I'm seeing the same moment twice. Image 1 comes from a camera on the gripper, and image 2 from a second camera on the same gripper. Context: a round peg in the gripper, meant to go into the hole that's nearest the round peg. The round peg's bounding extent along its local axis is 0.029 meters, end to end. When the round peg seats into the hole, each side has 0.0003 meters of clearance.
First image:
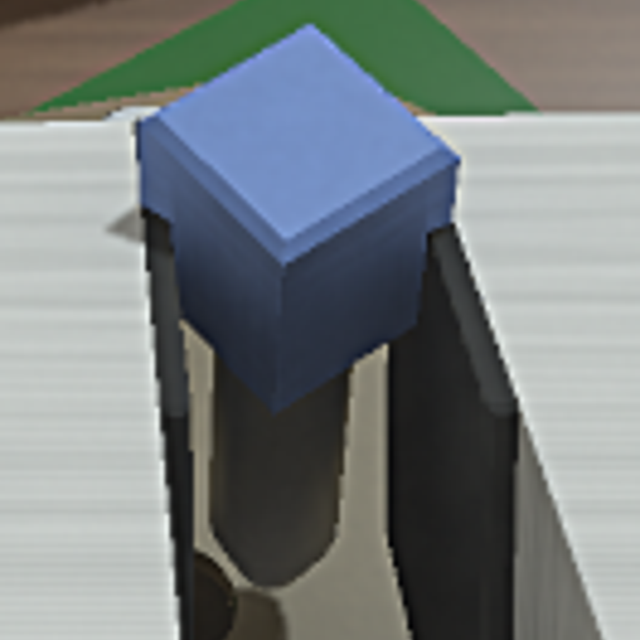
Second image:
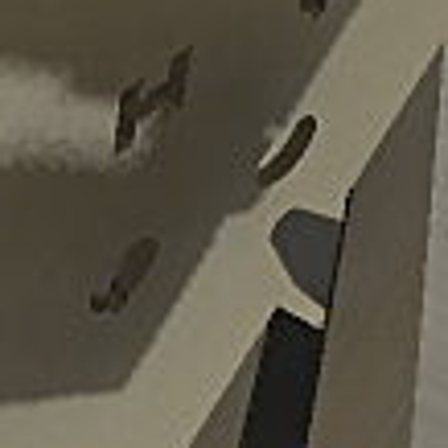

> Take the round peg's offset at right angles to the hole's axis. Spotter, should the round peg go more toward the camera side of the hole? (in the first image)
Yes

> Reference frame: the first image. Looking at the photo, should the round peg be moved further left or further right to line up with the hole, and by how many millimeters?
Further left, 4.4 mm

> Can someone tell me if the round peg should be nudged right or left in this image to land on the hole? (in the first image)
It should be nudged left.

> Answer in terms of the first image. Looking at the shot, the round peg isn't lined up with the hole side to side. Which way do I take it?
Left
